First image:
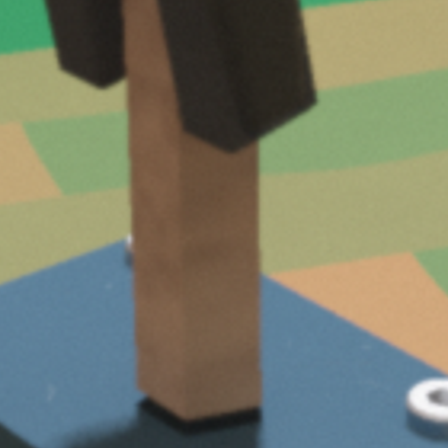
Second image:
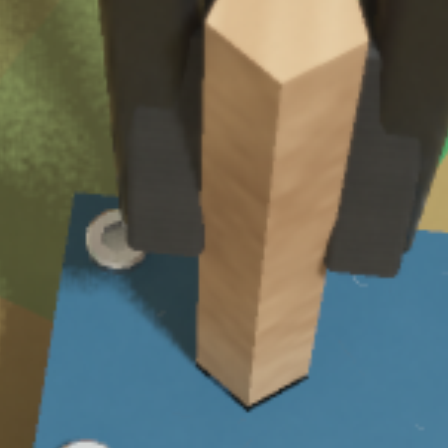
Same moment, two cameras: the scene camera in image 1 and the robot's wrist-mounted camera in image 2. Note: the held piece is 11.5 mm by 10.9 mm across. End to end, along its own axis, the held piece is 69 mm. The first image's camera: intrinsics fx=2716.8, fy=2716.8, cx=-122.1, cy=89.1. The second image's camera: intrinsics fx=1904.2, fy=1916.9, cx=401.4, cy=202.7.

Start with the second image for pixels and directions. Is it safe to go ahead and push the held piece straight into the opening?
Yes. It's lined up and straight, so slide it straight in.
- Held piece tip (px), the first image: (204, 386)
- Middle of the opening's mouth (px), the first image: (204, 402)
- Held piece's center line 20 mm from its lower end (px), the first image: (199, 185)
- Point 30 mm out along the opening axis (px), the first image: (196, 97)
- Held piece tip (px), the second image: (254, 350)
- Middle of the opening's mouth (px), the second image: (253, 355)
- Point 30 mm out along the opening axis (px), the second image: (266, 238)
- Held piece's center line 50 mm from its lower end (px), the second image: (277, 130)
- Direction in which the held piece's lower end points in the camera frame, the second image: [-0.11, 0.42, 0.90]
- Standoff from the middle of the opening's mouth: 1.6 mm
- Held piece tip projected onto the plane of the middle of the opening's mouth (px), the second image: (253, 355)
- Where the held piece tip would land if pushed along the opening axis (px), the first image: (204, 402)
